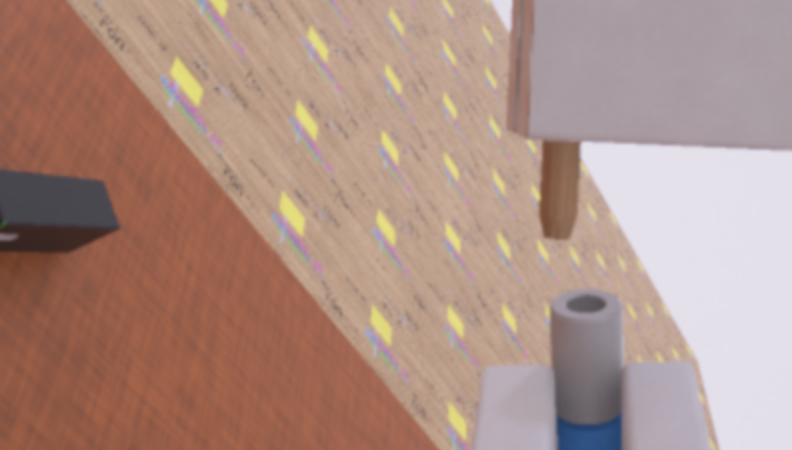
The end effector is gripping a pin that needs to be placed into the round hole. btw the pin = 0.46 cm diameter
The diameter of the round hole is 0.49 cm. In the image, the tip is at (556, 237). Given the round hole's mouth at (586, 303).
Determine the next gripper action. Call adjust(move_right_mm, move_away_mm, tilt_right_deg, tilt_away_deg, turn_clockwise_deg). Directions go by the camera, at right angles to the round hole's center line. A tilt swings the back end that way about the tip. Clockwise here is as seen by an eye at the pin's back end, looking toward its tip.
adjust(3.3, 1.9, -5, -15, 0)
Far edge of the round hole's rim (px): (585, 295)
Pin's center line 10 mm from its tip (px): (561, 153)
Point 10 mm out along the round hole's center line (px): (584, 228)
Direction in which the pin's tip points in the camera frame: [-0.05, 0.99, 0.12]
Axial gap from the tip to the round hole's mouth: 0.0098 m
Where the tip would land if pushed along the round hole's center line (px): (559, 311)
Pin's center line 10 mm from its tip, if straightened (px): (554, 158)
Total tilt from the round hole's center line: 16°
